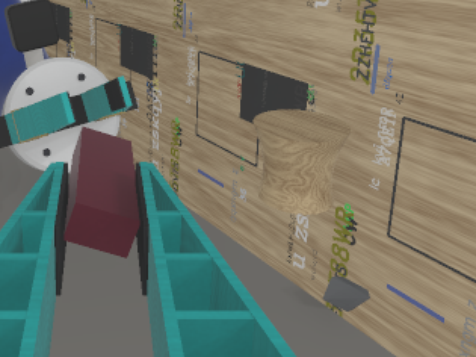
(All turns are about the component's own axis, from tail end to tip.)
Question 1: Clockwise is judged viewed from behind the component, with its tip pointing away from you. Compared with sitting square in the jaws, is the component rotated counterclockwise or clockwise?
Clockwise

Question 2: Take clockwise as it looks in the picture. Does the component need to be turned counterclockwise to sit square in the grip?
Yes

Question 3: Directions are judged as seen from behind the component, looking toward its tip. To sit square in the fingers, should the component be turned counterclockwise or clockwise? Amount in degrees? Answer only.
Counterclockwise, 18°
